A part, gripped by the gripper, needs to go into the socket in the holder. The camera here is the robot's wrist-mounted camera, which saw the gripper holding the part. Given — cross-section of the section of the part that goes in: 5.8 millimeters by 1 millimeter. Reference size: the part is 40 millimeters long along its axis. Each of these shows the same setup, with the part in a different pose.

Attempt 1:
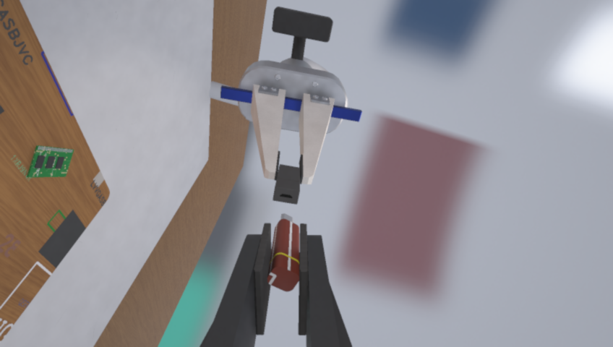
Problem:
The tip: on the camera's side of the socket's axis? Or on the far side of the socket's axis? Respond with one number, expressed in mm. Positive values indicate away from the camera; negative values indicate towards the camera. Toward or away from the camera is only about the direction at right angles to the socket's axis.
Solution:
-3
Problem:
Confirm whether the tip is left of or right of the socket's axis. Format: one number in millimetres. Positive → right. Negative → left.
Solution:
2

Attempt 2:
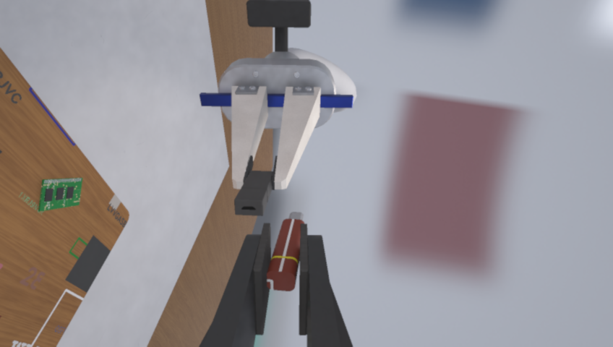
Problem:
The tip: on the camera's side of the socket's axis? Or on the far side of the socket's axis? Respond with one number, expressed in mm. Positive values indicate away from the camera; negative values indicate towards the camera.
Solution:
-8
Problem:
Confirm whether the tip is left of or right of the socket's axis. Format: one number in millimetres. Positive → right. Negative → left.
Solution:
20

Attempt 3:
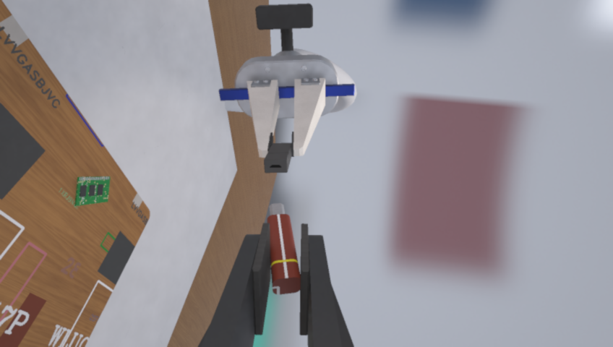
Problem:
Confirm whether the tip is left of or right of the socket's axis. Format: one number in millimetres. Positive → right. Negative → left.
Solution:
6

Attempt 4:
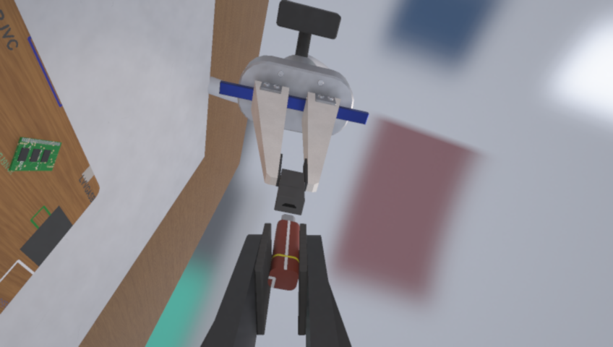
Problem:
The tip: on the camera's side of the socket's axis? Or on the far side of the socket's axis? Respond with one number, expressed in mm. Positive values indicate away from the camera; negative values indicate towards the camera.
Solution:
0
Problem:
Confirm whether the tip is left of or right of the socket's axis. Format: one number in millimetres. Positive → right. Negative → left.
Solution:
0

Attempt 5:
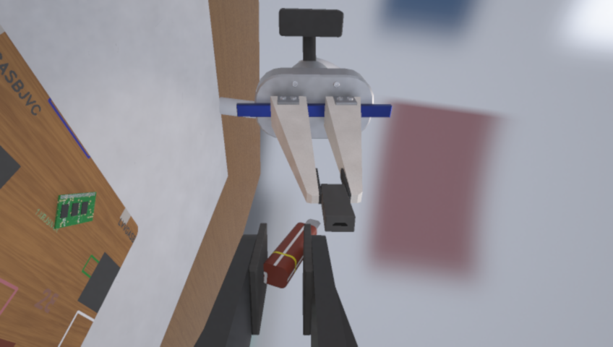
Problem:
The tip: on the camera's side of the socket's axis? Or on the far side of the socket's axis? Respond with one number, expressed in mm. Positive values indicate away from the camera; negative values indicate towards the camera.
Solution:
-4
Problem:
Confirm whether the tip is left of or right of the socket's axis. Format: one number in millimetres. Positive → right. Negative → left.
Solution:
-10

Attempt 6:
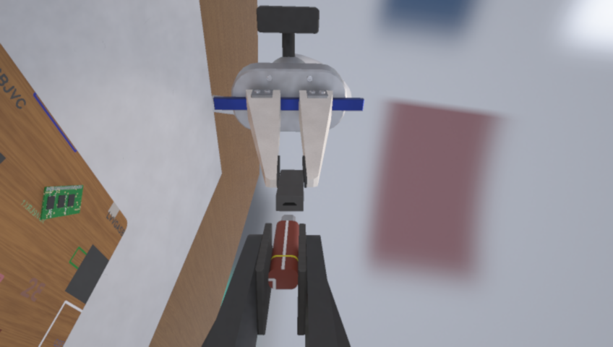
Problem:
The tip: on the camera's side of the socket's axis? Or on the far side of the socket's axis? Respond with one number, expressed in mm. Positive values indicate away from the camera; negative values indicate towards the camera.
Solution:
0
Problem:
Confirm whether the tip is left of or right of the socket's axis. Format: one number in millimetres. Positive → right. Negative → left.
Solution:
0

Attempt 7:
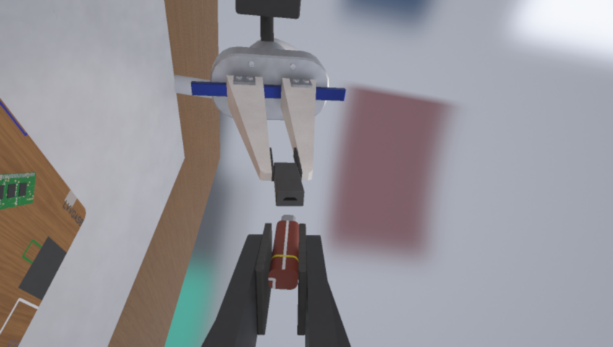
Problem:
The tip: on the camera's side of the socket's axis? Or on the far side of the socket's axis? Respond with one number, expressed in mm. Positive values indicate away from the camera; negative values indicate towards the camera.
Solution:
1
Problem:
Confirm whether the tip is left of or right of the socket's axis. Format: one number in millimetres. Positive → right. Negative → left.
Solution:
-2

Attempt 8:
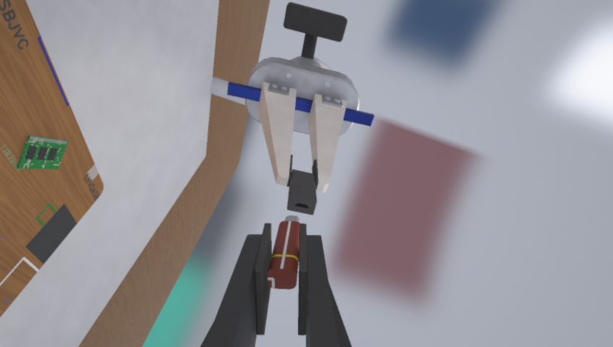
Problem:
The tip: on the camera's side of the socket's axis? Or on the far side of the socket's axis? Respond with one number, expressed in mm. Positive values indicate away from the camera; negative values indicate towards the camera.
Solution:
-1
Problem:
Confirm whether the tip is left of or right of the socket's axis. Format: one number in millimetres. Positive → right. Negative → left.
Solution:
-4
